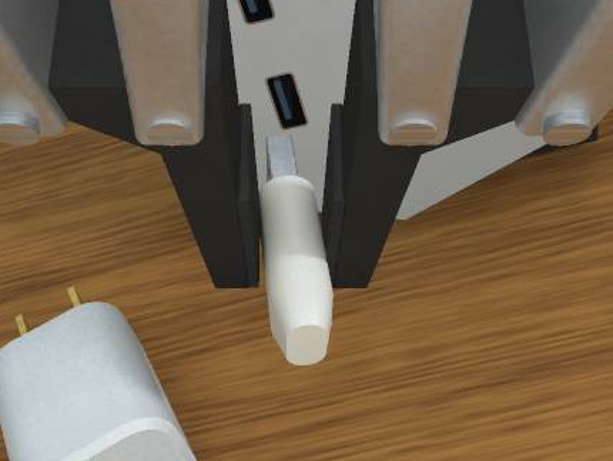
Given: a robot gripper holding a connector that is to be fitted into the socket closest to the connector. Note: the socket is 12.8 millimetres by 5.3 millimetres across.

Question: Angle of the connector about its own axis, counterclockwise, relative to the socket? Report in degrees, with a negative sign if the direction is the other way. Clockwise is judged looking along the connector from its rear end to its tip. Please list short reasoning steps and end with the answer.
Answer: Across its tip, its midline runs from (266, 160) to (291, 158)
Matched to the socket, that would run from (266, 163) to (290, 156)
So it's rolled about 15° clockwise
Final answer: -15
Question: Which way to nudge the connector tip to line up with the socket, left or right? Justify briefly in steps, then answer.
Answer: Tip at (278, 159), socket at (287, 101)
Gap along the axis ≈ 25.7 mm
Pushed straight in, it lands at (279, 82)
Its miss has a component of 7.4 px left
Scale that way ≈ 4.88 px/mm
Offset = 7.4 / 4.88 = 1.5 mm
Final answer: right
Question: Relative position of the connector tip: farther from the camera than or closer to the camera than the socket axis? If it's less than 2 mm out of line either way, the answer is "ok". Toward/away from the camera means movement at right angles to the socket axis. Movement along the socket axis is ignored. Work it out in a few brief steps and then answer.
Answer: Tip at (278, 159), socket at (287, 101)
Gap along the axis ≈ 25.7 mm
Pushed straight in, it lands at (279, 82)
Its miss has a component of 19.7 px closer to the camera
Scale that way ≈ 4.16 px/mm
Offset = 19.7 / 4.16 = 4.7 mm
Final answer: closer
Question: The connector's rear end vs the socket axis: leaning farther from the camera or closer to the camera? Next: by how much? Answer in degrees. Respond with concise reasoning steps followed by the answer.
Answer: If it were straight, the connector would be seen about 38° from end-on
It's seen about 43° from end-on
Its rear end leans 43 - 38 = 5° farther from the camera, so its tip points closer to the camera
Final answer: 5 degrees farther
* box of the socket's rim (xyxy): [266, 73, 307, 129]
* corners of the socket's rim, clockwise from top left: (266, 79), (291, 73), (307, 123), (282, 129)
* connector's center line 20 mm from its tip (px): (291, 243)
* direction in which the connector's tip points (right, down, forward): [-0.11, -0.73, 0.67]
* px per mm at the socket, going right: 4.8
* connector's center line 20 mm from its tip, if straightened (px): (277, 235)
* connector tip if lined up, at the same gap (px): (286, 180)
